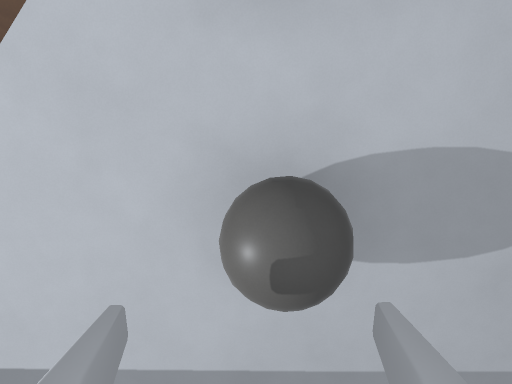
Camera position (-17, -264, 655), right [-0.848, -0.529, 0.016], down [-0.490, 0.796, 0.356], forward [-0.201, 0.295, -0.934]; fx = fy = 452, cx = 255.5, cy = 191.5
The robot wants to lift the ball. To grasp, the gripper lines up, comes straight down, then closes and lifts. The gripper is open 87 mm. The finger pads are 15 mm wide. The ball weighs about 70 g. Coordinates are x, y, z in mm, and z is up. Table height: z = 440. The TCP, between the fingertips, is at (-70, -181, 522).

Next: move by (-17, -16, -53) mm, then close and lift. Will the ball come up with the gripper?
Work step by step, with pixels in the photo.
Open fingertips: (204, 239) and (394, 238)
Their height above the table: 30 mm
Way in: clear.
The fingers overlap it by 31 mm from their tips.
Width at the pads: 61 mm
Once gripped, the pads press on it head-on.
Weight: about 70 g
Center of mass: (286, 242), 1 mm horizontally from the middle of where it's gripped
The pads can hold that.
Answer: Yes.

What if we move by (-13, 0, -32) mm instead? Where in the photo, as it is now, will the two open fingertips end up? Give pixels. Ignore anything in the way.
(173, 286) and (378, 284)

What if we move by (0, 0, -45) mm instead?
(152, 257) and (347, 255)
